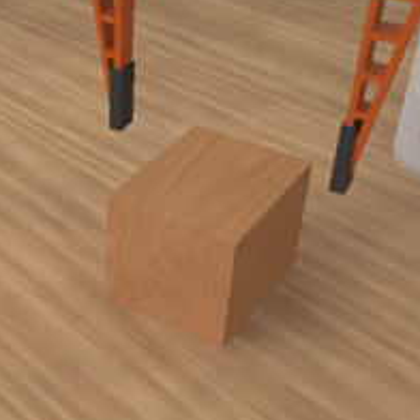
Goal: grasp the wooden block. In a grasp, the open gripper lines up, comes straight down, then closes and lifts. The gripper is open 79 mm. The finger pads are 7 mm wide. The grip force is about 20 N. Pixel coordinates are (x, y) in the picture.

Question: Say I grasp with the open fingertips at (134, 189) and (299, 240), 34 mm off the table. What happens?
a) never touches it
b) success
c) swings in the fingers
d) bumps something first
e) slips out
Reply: b
